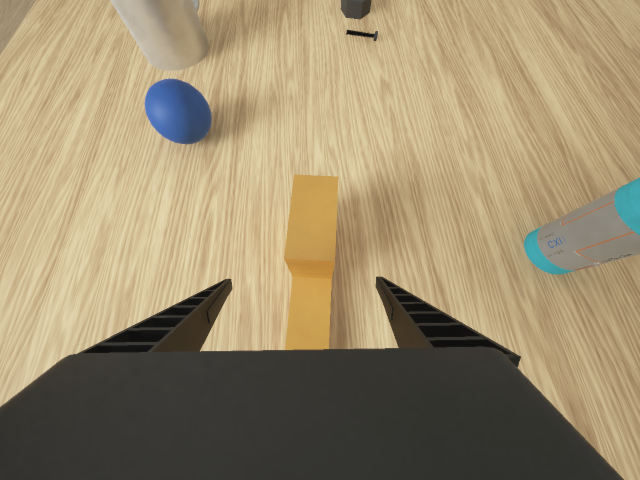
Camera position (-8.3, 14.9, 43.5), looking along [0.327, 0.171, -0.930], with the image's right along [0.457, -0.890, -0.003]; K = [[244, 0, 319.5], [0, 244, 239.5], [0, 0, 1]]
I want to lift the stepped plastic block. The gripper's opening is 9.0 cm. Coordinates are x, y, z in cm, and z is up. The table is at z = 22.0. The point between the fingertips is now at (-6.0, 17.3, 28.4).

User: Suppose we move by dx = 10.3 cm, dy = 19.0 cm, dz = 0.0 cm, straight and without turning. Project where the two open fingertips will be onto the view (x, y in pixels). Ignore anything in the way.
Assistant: (122, 85) and (222, 84)

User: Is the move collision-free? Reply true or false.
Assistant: false

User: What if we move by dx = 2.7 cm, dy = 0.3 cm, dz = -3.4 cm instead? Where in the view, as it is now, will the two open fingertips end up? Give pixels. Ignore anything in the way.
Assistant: (263, 260) and (376, 258)

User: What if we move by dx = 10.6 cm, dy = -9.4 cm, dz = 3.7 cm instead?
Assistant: (456, 178) and (616, 176)

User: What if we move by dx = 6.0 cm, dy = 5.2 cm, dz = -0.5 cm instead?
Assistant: (222, 183) and (340, 182)
